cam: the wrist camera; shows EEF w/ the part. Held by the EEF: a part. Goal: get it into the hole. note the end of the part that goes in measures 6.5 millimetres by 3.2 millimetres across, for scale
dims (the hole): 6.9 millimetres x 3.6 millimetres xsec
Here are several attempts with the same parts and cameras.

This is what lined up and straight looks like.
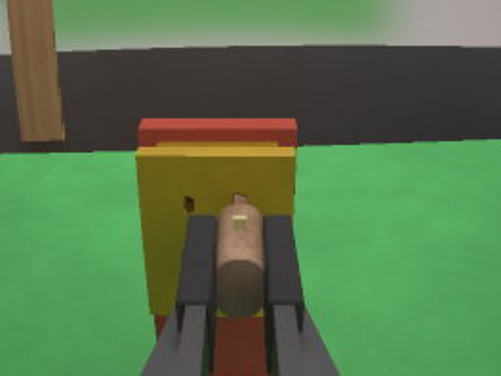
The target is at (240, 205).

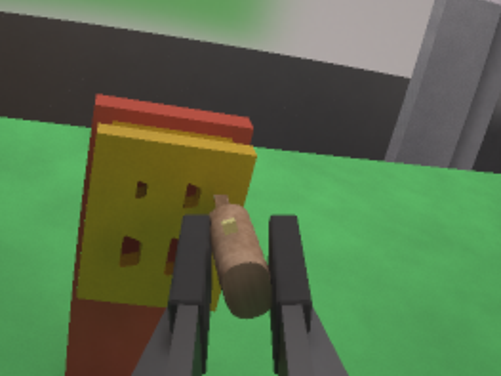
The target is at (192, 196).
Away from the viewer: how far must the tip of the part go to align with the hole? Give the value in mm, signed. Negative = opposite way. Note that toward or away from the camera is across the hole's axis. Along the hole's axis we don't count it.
-3
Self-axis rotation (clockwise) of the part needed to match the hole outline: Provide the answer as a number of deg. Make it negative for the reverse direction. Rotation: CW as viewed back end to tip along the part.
26
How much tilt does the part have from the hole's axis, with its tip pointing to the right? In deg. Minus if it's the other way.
0
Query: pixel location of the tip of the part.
(222, 203)
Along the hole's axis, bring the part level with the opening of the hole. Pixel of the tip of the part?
(221, 201)

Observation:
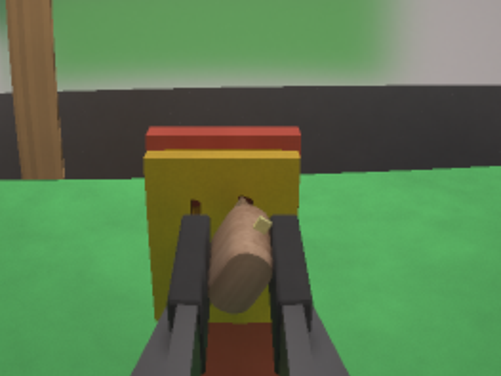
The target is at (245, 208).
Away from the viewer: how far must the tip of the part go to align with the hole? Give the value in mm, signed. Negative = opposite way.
1
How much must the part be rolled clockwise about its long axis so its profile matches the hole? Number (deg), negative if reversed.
-31
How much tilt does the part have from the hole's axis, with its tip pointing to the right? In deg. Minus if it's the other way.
0
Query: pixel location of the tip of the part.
(240, 209)
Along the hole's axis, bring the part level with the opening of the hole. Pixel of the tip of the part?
(240, 206)

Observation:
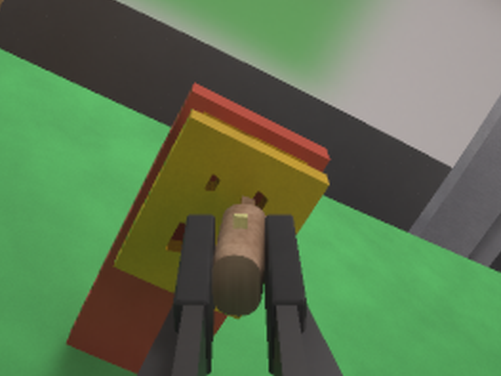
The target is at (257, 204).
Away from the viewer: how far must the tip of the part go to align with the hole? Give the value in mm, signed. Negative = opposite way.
1
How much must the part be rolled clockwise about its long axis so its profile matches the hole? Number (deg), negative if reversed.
28
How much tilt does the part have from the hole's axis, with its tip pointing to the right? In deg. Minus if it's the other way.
5
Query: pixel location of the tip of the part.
(248, 207)
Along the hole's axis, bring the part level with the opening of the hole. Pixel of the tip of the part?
(248, 202)

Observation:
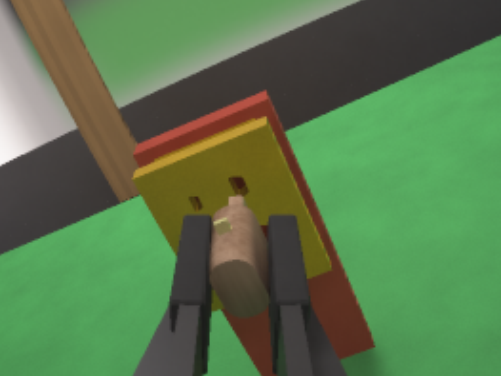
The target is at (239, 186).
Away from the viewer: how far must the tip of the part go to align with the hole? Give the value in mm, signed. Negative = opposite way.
0
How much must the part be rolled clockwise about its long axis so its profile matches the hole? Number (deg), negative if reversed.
0
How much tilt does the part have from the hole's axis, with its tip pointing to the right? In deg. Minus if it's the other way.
0
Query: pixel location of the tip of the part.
(239, 205)
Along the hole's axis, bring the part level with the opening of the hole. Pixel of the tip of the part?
(239, 187)
